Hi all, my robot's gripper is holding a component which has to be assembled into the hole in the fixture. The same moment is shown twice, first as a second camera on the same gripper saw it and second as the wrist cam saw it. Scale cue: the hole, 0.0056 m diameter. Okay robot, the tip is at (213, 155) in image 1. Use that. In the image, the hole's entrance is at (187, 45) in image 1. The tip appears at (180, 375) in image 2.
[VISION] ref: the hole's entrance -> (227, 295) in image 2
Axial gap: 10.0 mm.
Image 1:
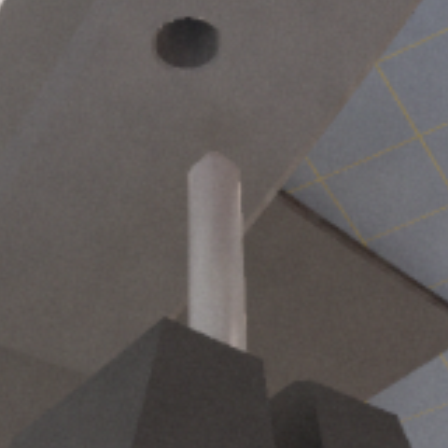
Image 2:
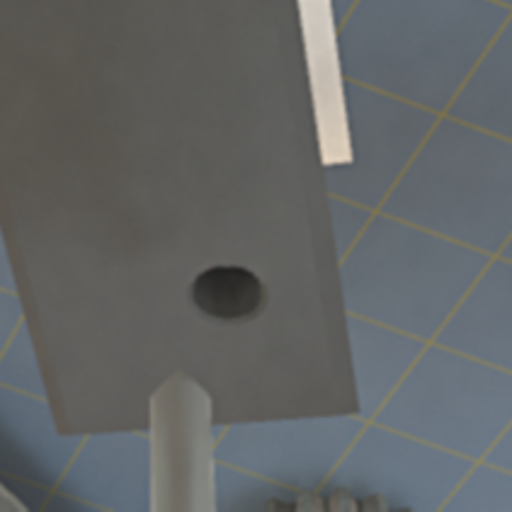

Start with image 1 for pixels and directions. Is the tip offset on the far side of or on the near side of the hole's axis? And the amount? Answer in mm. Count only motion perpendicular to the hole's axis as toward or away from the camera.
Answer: Far side, 4 mm
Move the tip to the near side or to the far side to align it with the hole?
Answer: Near side
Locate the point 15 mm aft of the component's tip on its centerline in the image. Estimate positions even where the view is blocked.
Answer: (216, 291)
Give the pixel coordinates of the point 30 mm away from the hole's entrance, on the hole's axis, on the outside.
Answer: (193, 306)
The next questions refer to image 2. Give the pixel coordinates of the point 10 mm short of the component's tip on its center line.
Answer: (183, 491)
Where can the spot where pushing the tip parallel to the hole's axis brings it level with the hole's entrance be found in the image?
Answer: (177, 276)
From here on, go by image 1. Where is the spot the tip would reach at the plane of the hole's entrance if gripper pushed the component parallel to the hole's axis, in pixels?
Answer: (210, 79)
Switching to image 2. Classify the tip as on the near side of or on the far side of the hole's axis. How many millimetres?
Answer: Near side, 2 mm
